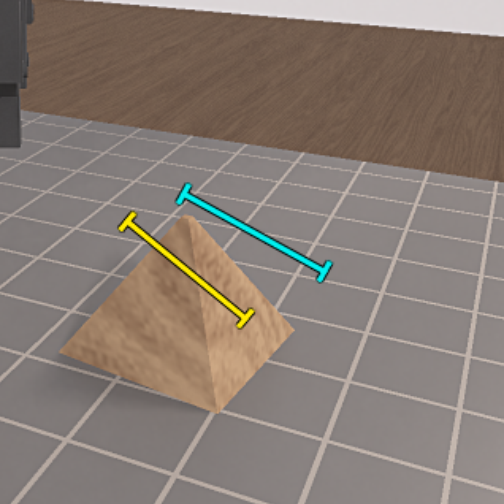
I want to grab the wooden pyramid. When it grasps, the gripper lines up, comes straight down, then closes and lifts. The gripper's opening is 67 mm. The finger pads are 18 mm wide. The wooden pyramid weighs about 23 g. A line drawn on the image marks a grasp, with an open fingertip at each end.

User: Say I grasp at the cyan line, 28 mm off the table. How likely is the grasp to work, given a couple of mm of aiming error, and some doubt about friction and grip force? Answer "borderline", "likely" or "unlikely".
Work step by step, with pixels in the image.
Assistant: Open fingertips: (183, 193) and (324, 271)
Way in: clear.
Between the pads: nothing. They close 8 mm to the side of it.
Answer: unlikely
